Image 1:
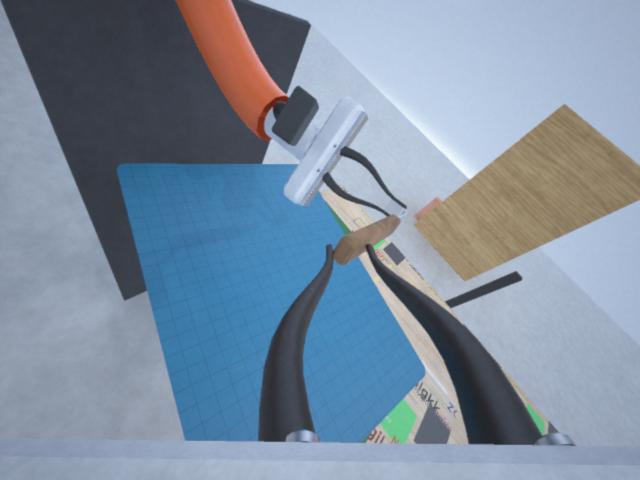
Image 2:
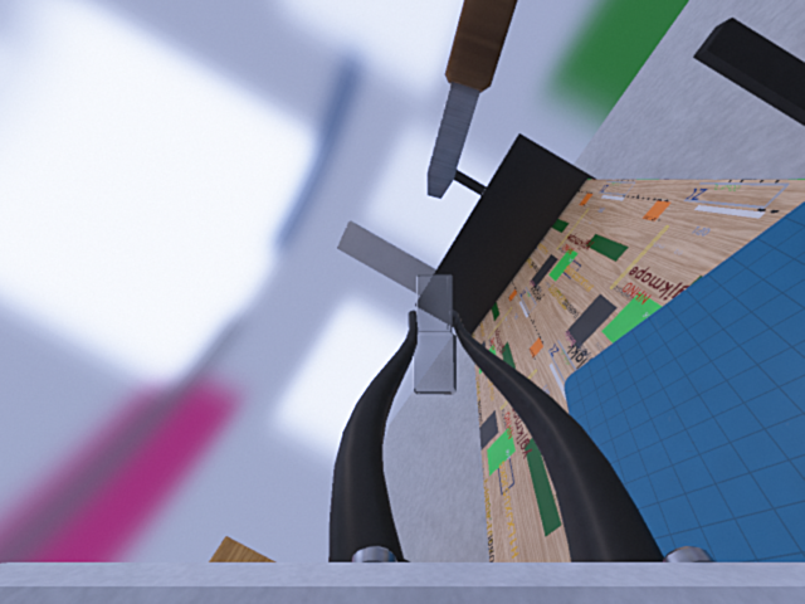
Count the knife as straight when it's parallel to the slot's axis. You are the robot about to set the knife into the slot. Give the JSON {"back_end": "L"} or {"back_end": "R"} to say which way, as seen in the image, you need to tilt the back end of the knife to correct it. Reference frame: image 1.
{"back_end": "R"}
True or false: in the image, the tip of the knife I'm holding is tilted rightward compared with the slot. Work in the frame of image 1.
True
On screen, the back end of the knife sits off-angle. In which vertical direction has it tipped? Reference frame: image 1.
Up
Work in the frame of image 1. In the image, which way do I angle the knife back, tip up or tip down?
Tip up
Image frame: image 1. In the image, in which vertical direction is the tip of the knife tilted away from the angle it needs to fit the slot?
Down
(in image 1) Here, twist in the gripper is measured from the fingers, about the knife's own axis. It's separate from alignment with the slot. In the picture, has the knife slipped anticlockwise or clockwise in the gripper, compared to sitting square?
clockwise
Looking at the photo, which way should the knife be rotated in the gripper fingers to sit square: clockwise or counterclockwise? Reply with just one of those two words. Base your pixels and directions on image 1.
counterclockwise
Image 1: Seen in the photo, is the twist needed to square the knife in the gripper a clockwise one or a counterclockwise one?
It's a counterclockwise twist.
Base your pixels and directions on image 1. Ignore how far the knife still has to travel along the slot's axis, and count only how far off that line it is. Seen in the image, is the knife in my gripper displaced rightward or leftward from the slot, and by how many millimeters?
Leftward, 6.4 mm
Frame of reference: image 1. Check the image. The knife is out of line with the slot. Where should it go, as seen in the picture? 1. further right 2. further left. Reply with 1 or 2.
1
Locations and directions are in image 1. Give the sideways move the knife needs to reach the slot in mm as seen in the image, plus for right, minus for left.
+6.4 mm
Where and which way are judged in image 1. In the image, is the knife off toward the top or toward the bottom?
Top
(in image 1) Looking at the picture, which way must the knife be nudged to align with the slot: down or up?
Down
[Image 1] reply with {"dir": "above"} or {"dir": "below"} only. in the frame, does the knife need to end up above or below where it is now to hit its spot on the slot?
{"dir": "below"}
